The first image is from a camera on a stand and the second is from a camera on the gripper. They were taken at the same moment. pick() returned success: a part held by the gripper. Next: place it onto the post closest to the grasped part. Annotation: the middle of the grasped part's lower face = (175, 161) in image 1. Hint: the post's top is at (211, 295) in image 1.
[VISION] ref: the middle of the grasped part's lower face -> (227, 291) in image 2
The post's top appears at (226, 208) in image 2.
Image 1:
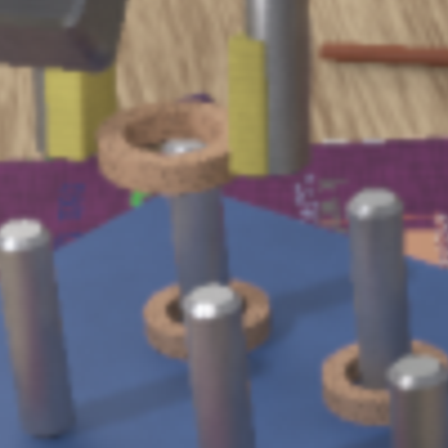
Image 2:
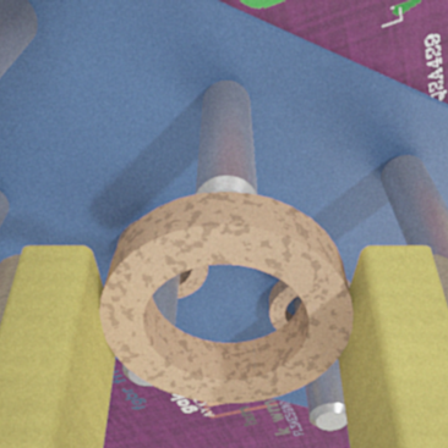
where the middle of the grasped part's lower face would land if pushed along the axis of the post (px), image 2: (227, 154)
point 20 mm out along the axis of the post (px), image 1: (203, 217)
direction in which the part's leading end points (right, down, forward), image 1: [-0.04, 0.84, 0.54]
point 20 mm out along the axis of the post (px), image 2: (226, 269)
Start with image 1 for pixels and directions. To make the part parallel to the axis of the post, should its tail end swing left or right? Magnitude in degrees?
left, 1°
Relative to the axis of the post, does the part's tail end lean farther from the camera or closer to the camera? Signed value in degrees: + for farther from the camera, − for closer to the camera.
-1
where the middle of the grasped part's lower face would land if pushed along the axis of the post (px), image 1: (192, 320)
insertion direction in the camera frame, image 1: [-0.02, 0.85, 0.53]
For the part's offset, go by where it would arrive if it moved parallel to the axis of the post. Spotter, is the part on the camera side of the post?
Yes
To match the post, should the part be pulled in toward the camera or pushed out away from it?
Pushed out
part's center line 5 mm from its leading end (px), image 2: (226, 316)
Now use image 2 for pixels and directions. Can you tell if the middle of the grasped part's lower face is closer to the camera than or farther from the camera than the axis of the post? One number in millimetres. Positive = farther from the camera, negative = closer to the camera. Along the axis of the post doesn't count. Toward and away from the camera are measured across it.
-13
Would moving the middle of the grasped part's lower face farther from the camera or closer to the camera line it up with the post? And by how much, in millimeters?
farther, 13 mm
